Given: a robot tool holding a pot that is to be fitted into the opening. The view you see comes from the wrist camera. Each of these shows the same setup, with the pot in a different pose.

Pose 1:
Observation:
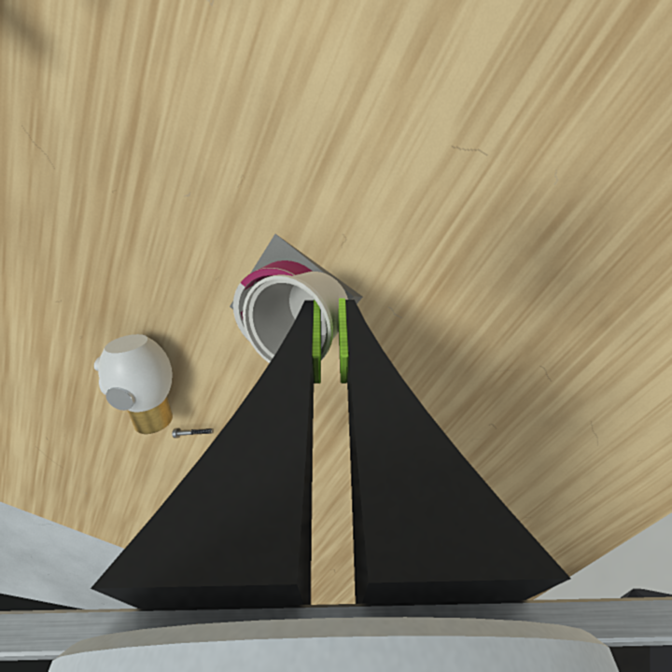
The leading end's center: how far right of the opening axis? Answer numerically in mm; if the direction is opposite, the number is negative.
18.9

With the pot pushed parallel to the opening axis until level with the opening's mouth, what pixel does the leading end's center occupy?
(319, 303)

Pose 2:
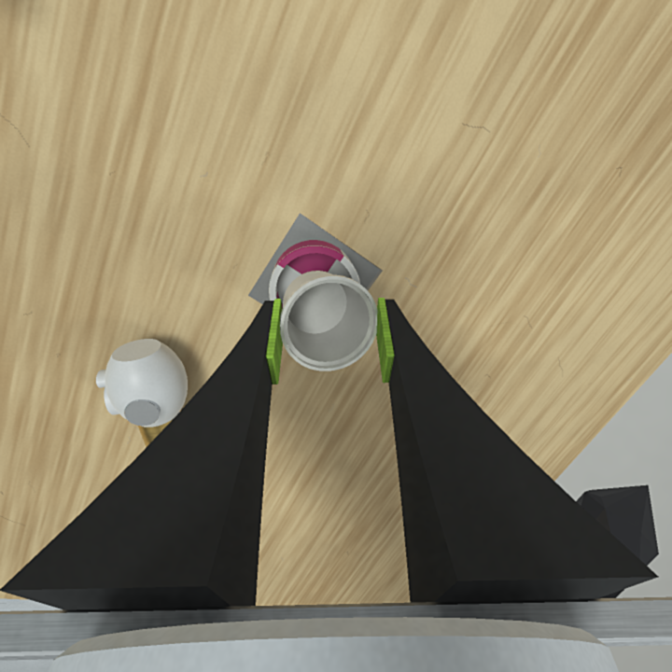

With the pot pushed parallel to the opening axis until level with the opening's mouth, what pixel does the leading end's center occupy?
(315, 298)

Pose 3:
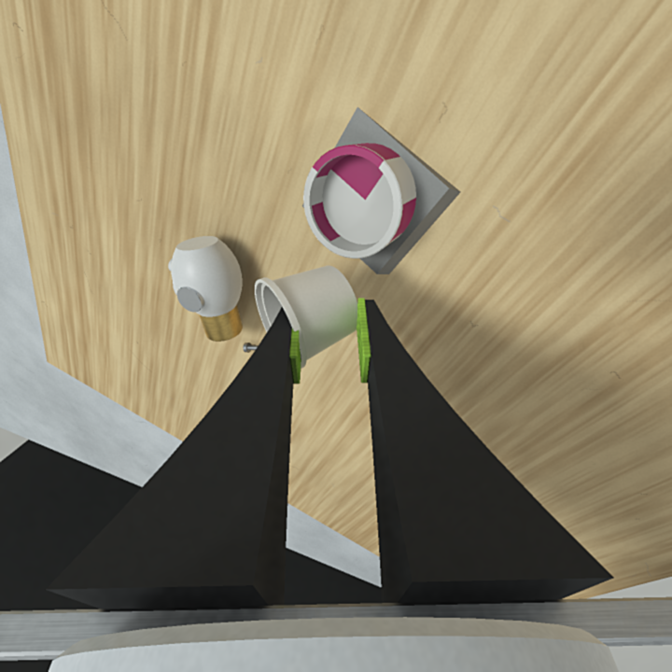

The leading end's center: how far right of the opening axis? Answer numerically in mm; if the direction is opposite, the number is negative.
1.0

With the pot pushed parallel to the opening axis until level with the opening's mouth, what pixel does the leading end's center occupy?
(350, 290)

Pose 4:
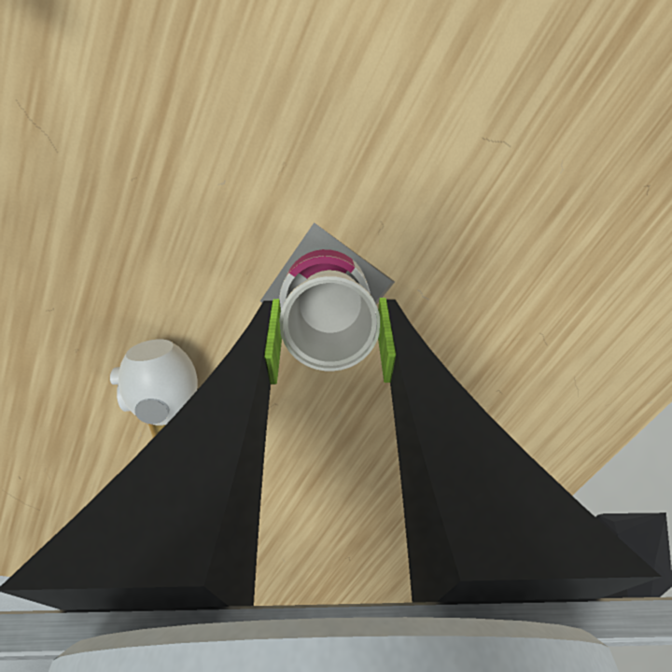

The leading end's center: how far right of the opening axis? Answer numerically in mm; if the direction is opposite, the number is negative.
2.0

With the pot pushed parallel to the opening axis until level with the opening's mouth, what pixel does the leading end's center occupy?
(330, 298)

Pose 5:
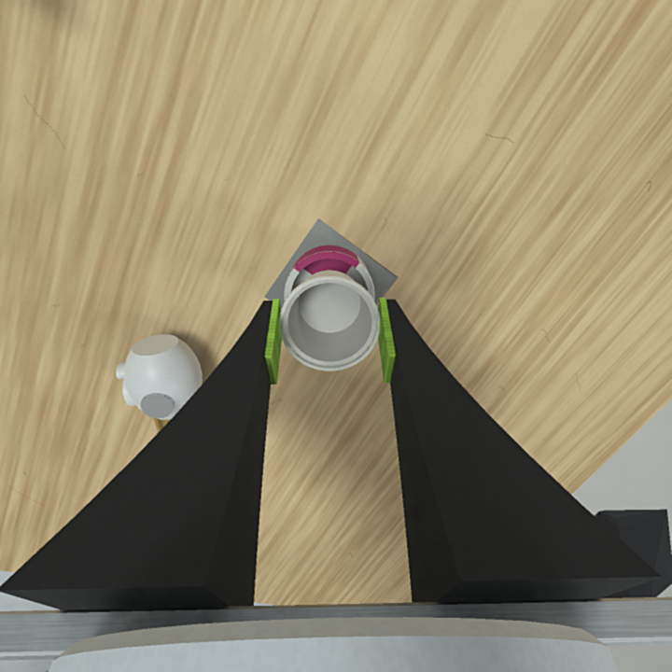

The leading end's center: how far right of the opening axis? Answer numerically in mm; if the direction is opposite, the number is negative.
0.0

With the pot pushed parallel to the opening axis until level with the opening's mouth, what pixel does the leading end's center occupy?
(329, 297)

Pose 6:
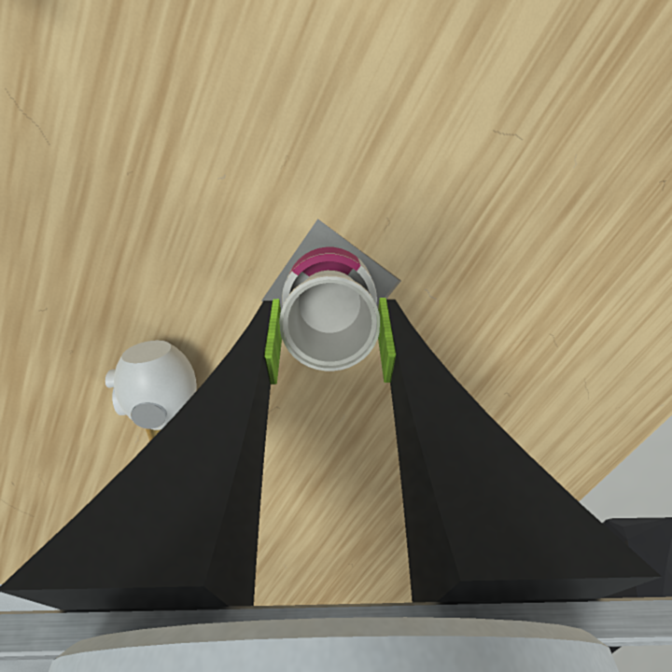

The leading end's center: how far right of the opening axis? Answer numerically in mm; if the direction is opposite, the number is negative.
0.0

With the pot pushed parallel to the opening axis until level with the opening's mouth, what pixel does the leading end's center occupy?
(329, 303)

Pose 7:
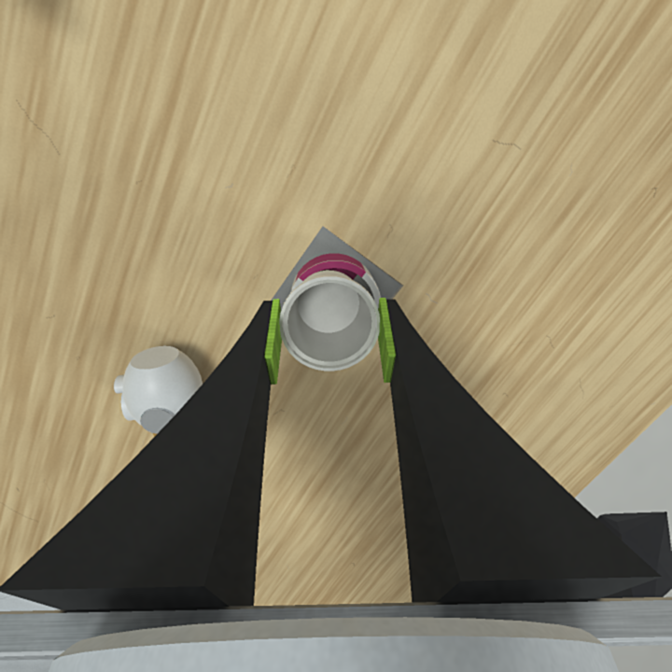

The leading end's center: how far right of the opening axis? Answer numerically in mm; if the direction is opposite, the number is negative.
-2.5

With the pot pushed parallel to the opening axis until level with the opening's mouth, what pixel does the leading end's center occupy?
(328, 301)

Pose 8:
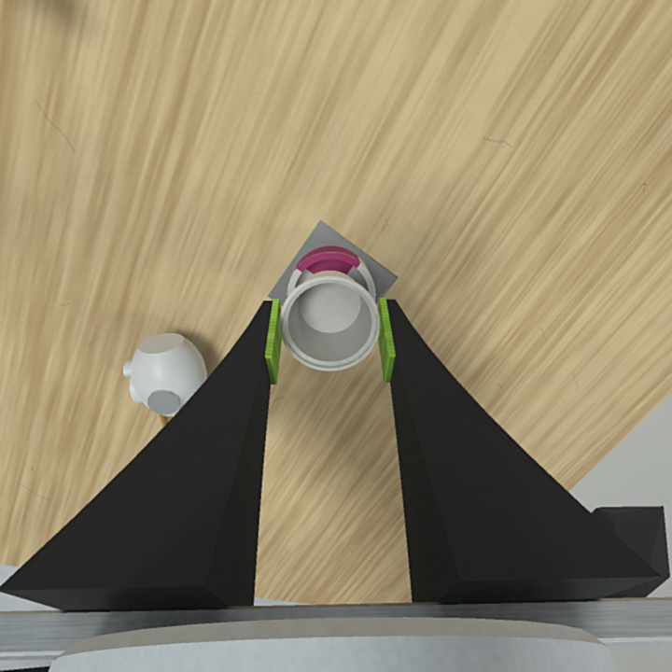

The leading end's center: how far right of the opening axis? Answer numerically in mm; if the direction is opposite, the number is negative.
-0.7

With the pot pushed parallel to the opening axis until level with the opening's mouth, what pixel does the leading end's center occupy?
(329, 295)
